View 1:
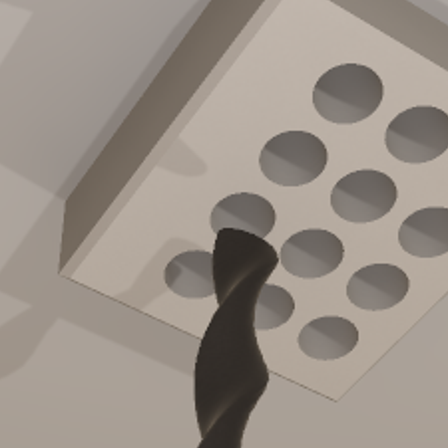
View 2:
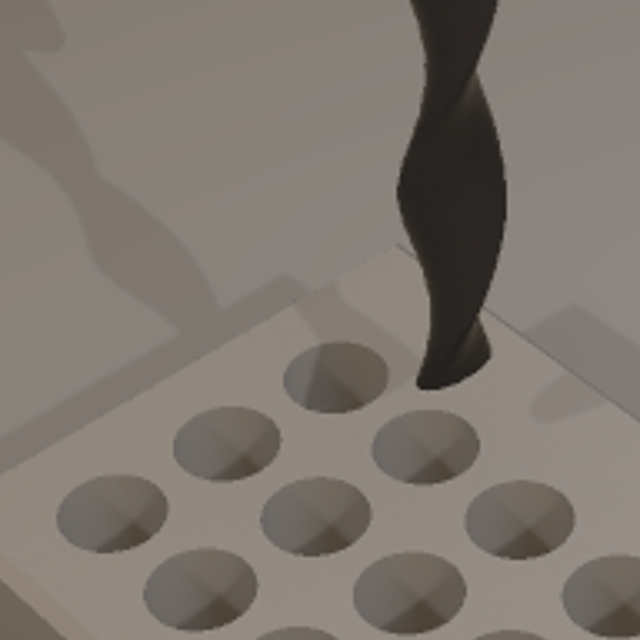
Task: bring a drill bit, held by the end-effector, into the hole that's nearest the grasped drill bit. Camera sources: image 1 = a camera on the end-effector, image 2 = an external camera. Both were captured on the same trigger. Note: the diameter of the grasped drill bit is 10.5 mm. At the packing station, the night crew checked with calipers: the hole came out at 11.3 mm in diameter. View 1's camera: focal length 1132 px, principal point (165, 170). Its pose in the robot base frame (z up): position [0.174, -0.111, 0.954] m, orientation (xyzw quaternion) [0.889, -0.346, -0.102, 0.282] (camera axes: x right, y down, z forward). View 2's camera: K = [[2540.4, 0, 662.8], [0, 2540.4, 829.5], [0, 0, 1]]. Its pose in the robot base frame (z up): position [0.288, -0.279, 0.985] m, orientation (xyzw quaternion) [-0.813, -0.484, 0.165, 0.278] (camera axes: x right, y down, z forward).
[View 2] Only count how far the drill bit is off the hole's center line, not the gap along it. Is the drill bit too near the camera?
Yes
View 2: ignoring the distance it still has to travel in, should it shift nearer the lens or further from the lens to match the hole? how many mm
further from the lens, 1.1 mm
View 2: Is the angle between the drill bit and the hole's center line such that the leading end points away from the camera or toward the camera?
toward
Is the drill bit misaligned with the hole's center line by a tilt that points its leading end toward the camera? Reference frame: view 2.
yes
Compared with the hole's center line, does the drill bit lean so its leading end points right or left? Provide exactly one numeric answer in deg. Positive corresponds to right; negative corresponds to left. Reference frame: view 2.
-3
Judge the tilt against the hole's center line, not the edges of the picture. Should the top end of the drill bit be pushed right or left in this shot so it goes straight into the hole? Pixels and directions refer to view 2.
Left.
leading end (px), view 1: (247, 244)
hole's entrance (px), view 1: (242, 219)
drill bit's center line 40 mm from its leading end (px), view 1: (225, 429)
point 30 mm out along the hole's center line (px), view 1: (256, 340)
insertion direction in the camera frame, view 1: [-0.01, -0.57, 0.82]
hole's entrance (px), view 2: (425, 446)
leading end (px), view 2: (454, 366)
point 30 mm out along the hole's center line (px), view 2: (403, 216)
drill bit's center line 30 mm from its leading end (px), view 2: (450, 93)
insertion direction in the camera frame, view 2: [0.00, 0.61, 0.79]
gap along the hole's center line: 11.7 mm
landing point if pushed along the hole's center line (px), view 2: (461, 451)
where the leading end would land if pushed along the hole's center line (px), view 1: (242, 201)
